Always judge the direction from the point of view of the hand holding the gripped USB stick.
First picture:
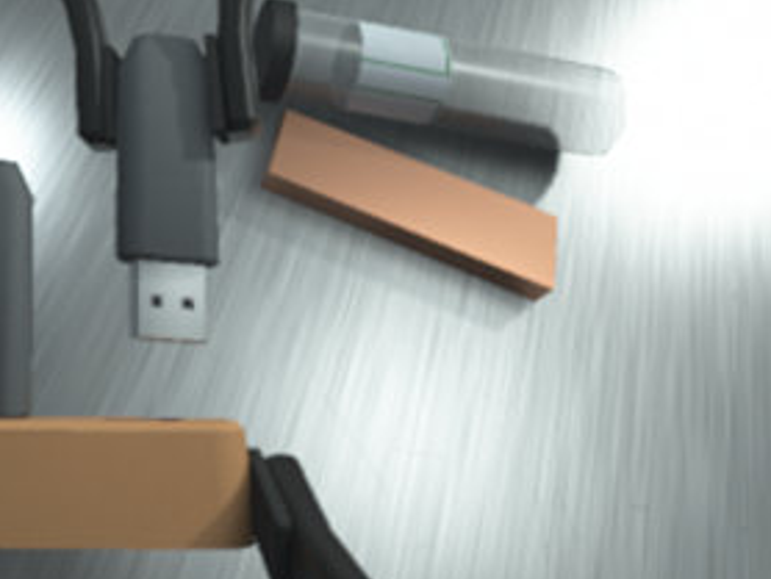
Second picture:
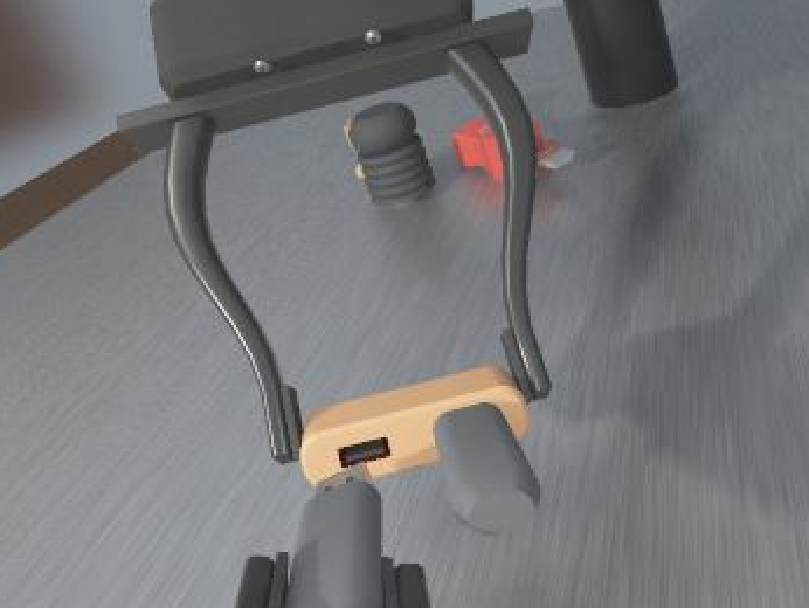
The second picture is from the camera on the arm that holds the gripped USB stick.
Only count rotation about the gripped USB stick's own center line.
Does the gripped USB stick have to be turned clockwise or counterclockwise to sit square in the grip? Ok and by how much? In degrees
Clockwise, 29°
